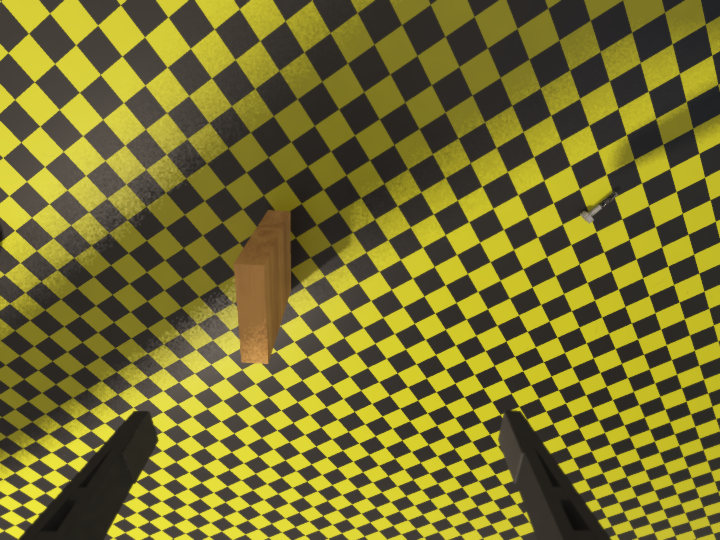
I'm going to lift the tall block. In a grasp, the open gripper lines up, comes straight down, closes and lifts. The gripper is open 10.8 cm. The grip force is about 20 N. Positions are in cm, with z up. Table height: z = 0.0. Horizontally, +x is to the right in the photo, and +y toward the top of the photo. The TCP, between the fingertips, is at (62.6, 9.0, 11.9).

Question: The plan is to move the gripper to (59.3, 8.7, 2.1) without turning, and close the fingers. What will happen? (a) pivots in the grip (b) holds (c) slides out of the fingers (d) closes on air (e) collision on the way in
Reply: b

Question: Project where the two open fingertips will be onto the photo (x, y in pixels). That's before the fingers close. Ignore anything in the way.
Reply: (176, 283) and (379, 283)

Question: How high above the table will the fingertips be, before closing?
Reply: 2.1 cm
